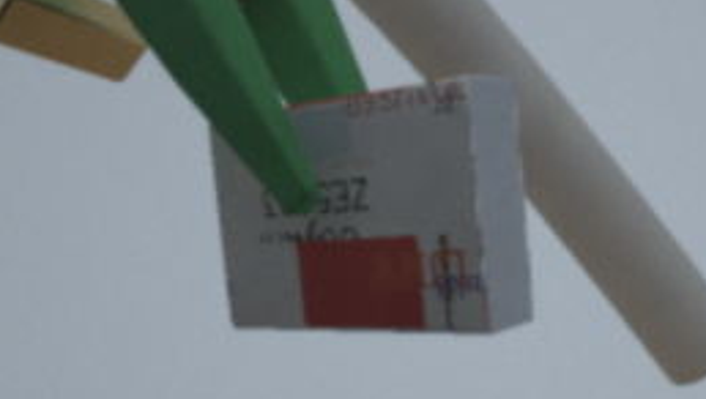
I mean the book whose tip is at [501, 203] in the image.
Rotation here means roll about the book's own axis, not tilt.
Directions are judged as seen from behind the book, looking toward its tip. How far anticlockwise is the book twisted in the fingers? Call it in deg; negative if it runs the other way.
-13.9
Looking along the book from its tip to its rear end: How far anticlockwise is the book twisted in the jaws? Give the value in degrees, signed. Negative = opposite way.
13.9
